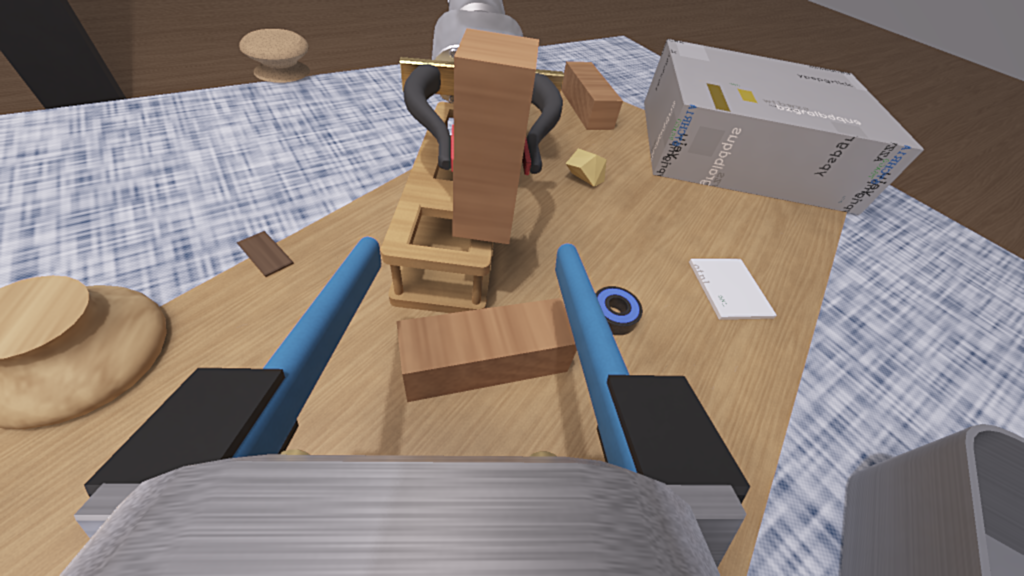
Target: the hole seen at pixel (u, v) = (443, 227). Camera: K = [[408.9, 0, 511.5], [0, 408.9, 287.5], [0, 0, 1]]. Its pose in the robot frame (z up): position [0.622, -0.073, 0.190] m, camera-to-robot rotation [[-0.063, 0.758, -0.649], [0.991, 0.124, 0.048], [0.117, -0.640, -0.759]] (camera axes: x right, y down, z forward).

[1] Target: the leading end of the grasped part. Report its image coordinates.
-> [484, 221]
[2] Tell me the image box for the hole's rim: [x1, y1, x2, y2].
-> [408, 205, 475, 250]
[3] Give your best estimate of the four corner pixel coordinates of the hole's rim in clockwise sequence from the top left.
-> [421, 205], [475, 212], [468, 250], [408, 242]
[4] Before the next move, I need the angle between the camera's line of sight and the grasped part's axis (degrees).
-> 49°
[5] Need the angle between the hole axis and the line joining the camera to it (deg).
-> 48°
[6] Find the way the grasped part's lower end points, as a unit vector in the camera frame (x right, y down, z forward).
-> [-0.12, 0.64, 0.76]
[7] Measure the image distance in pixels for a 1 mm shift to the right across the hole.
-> 1.9
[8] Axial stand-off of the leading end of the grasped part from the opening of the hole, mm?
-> 8 mm
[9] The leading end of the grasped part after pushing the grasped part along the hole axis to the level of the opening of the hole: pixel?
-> [483, 232]
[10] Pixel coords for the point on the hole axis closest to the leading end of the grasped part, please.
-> [443, 215]
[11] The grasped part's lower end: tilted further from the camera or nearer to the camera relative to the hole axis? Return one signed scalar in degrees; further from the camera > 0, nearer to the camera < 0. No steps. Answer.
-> 0
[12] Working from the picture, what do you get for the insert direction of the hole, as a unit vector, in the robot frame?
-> [0.00, 0.00, -1.00]
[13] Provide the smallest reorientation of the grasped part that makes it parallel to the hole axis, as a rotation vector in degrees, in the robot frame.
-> [0, 0, 0]
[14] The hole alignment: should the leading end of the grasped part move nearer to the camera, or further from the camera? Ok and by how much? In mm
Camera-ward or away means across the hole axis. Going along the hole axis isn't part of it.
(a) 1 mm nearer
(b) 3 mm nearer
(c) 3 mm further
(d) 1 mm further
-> c
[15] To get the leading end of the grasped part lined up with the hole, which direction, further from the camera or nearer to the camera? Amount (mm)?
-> Further, 3 mm
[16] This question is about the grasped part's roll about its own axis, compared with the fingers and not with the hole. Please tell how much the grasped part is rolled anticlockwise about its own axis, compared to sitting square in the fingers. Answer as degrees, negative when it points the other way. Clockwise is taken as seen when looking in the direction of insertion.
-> -10
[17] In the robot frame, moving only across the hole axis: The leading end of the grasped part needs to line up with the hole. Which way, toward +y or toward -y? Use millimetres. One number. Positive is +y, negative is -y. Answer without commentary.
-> -21
